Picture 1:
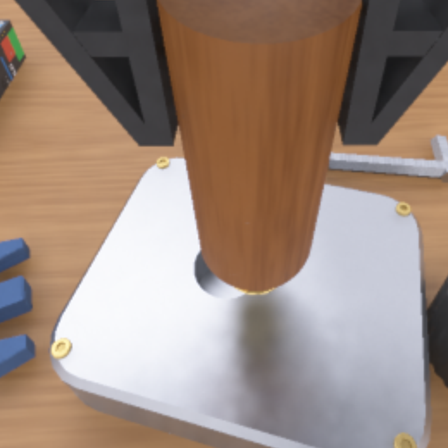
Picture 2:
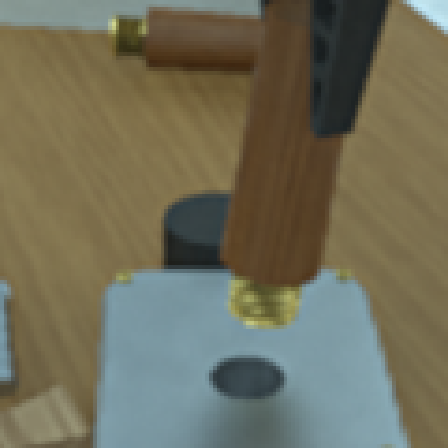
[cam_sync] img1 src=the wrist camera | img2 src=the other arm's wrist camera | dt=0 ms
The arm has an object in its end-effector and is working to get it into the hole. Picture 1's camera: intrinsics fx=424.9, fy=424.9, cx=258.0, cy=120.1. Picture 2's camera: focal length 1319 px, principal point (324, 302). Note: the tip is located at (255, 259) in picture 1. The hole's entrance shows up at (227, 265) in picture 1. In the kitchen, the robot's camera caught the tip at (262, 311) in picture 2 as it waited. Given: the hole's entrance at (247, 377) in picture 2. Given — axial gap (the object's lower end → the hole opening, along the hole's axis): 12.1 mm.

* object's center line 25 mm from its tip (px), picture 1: (256, 202)
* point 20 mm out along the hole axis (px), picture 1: (223, 217)
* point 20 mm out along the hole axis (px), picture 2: (250, 301)
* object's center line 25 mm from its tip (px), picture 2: (280, 210)
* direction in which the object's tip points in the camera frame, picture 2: [-0.18, 0.86, 0.48]
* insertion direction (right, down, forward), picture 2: [-0.06, 0.84, 0.53]
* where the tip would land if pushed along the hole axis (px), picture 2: (260, 356)
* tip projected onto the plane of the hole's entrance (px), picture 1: (255, 285)

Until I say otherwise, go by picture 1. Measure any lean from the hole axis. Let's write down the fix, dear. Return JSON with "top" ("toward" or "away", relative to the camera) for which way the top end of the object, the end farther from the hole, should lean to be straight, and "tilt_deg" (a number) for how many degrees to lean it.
{"top": "away", "tilt_deg": 8}

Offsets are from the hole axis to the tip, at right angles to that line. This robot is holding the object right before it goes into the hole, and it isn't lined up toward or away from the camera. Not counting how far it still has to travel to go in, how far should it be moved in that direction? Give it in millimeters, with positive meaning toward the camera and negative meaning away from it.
-6 mm

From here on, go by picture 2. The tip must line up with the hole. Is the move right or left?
left

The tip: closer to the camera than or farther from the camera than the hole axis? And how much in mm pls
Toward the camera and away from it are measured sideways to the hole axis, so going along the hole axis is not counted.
8 mm farther

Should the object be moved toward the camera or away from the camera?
toward the camera
